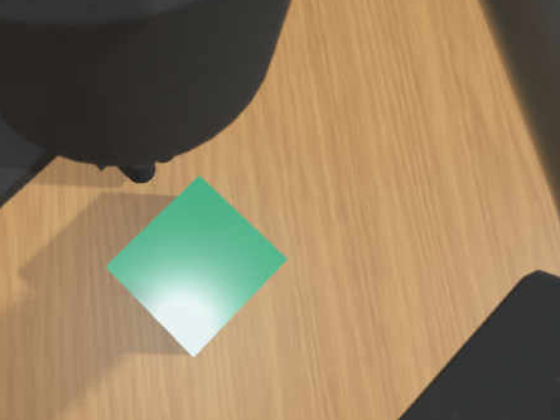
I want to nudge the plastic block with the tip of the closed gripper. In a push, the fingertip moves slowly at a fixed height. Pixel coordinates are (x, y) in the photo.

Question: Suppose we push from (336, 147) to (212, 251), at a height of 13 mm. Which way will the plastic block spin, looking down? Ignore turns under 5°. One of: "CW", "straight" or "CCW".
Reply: straight
